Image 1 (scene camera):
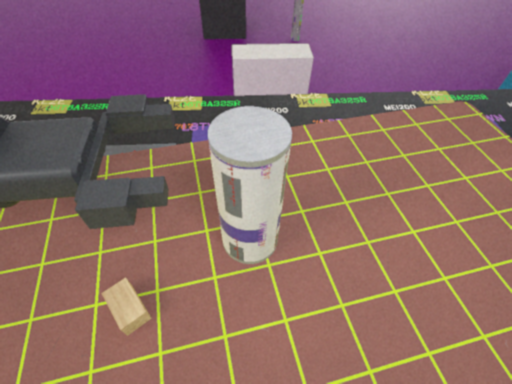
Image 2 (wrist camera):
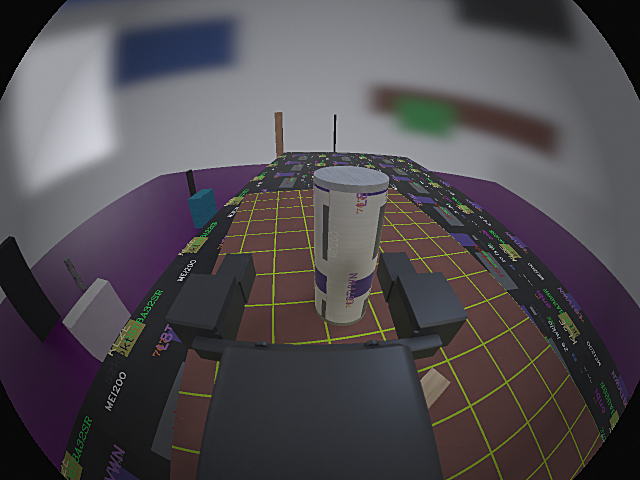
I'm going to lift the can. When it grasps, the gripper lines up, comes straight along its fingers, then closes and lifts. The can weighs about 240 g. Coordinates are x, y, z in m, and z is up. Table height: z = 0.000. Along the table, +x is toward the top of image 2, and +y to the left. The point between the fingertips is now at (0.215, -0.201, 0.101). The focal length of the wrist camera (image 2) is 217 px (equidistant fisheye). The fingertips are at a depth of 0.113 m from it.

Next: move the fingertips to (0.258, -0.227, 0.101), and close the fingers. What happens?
It slips out as the fingers close.

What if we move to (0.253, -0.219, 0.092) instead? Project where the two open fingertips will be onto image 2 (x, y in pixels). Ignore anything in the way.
(295, 241) and (388, 240)

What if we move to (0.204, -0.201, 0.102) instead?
(248, 276) and (383, 275)
